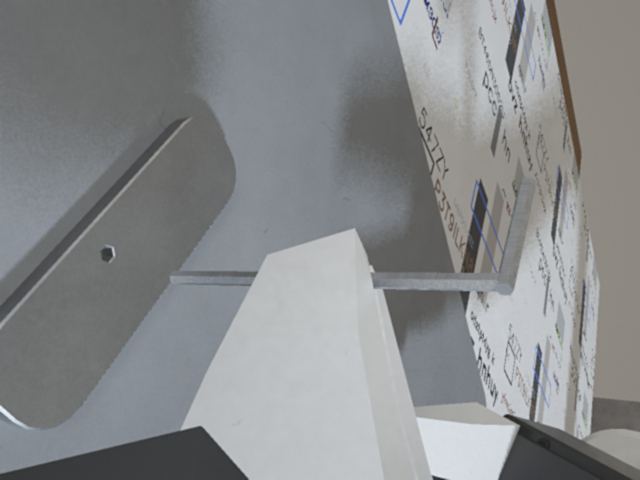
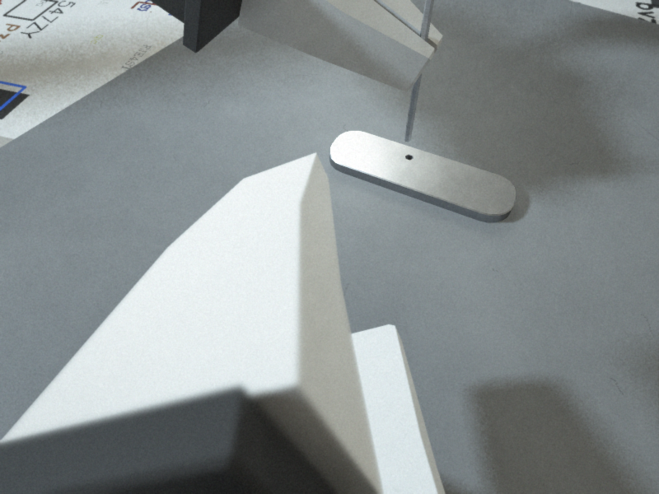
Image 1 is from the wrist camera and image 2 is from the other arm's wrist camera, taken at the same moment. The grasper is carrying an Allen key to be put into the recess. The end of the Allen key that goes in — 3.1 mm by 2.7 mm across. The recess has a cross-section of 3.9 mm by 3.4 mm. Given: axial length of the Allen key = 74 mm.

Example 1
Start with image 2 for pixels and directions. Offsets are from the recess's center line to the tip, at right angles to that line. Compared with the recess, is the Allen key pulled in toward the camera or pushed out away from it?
Pulled in
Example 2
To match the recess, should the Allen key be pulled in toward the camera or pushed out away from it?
Pushed out
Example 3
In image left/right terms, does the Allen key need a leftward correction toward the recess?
No
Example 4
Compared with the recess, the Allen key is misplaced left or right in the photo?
Left
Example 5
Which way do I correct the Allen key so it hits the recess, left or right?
right
